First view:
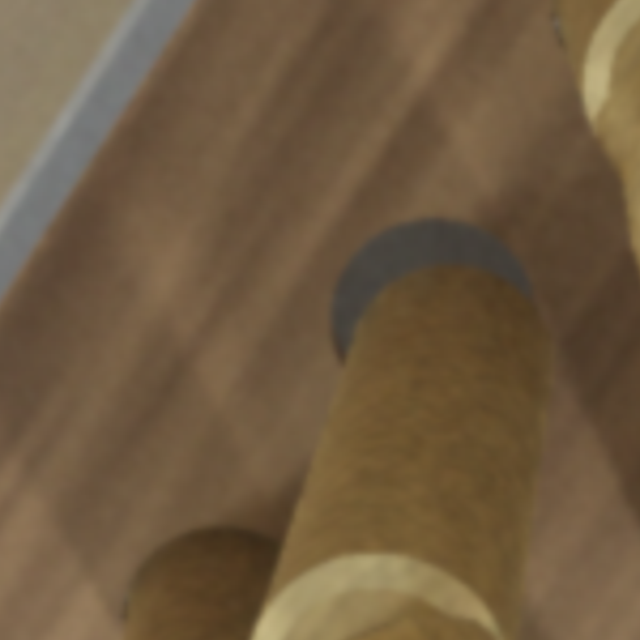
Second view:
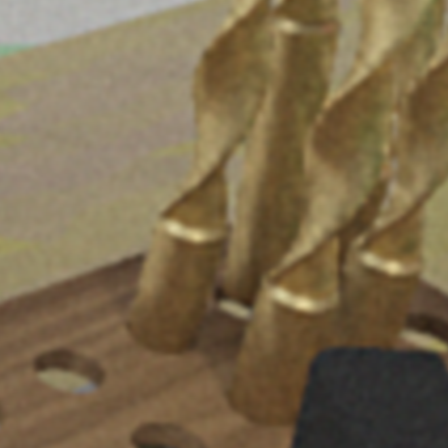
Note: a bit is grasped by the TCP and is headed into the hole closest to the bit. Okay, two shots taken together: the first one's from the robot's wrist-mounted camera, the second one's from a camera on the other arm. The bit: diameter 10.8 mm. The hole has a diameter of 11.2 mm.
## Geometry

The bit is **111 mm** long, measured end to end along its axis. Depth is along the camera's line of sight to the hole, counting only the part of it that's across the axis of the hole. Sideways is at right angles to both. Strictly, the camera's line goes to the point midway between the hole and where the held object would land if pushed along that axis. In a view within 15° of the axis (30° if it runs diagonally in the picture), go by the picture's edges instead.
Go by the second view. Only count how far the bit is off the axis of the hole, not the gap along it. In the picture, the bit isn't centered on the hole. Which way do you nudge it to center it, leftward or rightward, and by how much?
Leftward, 1 mm
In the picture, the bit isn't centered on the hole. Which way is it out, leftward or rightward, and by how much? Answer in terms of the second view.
Rightward, 1 mm
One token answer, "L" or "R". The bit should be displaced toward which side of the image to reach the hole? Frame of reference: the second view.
L
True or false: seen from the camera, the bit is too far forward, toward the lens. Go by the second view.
True
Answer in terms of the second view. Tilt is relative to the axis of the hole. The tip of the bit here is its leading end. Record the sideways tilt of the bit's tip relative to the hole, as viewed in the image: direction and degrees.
Right, 6°
